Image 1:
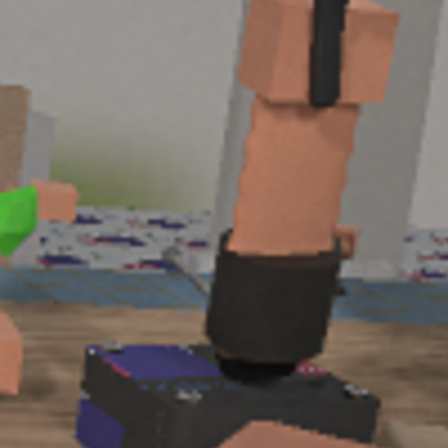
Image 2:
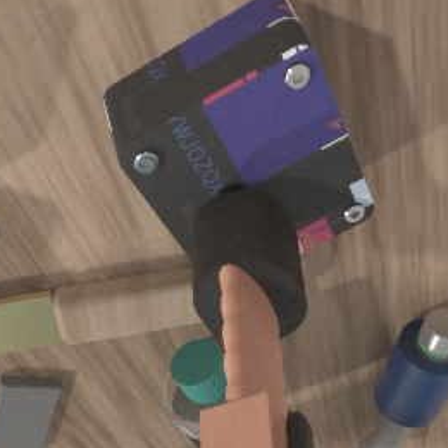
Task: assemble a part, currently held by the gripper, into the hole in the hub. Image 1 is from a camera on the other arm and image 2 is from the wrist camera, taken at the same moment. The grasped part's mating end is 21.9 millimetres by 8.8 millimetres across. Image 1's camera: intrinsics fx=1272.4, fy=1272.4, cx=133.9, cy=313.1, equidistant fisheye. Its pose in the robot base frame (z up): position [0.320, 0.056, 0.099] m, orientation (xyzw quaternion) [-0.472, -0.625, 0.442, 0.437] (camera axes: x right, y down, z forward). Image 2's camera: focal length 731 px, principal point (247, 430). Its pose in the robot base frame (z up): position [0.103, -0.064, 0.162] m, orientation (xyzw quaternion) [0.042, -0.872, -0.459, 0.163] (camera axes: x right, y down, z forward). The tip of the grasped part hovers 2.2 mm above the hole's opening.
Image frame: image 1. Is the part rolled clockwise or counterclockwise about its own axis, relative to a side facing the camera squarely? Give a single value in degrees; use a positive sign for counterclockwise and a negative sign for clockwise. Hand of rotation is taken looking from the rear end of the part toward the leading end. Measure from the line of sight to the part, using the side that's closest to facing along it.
34
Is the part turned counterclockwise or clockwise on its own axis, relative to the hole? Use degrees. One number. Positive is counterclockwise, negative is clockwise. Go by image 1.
-1
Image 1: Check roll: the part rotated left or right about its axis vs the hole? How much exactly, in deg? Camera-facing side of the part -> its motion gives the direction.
left, 1°
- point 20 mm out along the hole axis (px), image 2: (271, 281)
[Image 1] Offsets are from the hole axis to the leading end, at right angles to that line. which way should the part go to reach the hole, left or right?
right
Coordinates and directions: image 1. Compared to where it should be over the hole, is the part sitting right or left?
left
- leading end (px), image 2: (243, 212)
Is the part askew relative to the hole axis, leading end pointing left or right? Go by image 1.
left
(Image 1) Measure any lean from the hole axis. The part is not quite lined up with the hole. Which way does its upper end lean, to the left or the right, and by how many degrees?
To the right, 2°
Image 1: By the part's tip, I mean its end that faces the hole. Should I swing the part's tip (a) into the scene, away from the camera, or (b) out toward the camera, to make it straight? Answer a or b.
b
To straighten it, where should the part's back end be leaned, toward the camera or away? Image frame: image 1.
It should be leaned away from the camera.
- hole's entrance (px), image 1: (282, 380)
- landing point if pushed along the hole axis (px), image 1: (255, 380)
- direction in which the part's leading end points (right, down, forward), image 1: [-0.13, 0.90, 0.41]
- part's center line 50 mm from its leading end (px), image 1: (297, 161)
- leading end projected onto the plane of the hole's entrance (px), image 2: (241, 206)
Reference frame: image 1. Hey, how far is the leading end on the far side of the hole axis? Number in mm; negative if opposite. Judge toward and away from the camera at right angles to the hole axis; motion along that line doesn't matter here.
-3.8
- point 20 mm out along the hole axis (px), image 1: (295, 295)
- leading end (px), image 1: (257, 371)
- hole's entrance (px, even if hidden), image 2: (251, 225)
